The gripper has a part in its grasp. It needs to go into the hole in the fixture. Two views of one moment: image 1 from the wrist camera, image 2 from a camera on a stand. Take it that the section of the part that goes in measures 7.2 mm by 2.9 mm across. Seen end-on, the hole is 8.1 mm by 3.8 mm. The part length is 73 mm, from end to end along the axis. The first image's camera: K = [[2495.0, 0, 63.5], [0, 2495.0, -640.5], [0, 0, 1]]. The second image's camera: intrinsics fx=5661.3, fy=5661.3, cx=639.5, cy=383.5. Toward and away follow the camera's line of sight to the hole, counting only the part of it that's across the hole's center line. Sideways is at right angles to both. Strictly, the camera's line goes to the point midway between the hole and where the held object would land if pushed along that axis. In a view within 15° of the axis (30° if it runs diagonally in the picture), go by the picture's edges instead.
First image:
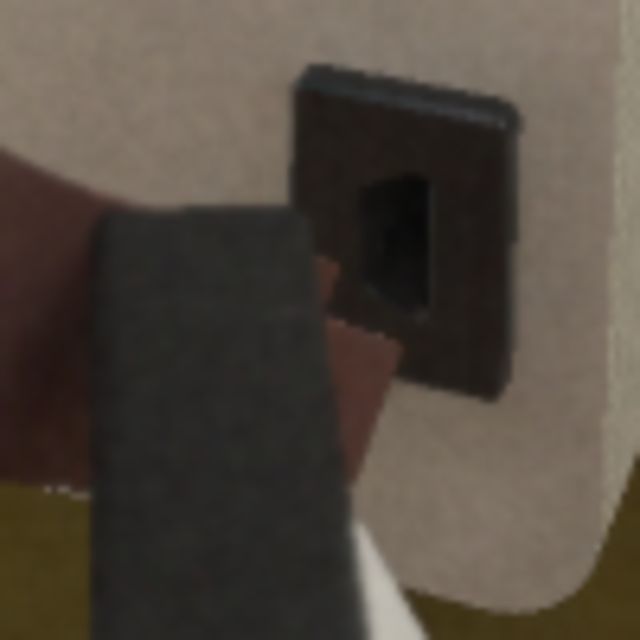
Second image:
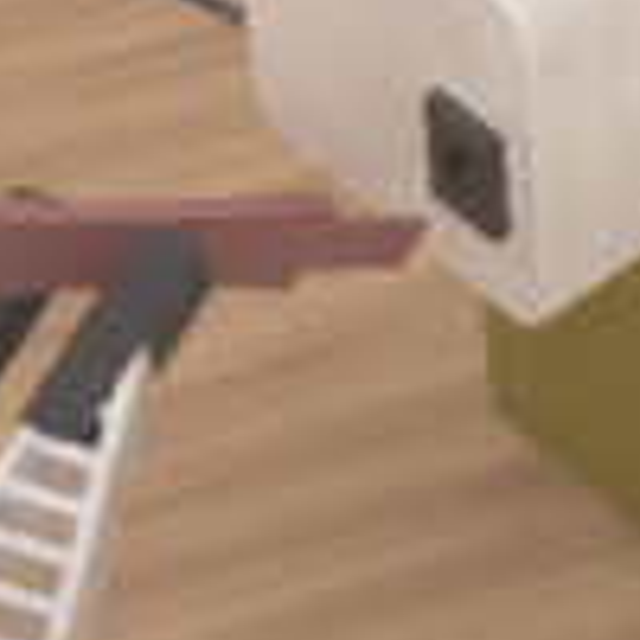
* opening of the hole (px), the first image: [393, 242]
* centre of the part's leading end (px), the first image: [354, 404]
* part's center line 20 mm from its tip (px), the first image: [240, 375]
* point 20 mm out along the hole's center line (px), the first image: [267, 445]
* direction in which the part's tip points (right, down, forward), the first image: [0.35, 0.41, 0.84]
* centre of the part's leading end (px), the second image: [410, 237]
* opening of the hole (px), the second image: [458, 171]
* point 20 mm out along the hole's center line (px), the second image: [324, 257]
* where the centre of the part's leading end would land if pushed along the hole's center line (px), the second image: [463, 203]
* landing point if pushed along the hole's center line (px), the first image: [400, 325]
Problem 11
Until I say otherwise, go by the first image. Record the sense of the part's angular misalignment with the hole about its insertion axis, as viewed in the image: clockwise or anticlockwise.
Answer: clockwise
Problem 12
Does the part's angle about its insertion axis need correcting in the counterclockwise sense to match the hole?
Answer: Yes.
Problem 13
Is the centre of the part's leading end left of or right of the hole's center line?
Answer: right
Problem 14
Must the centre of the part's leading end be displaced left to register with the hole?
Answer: yes
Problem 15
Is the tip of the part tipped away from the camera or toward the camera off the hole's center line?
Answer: away
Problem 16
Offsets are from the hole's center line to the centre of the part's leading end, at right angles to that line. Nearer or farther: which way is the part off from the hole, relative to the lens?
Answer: Farther
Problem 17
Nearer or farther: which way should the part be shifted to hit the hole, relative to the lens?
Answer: Nearer
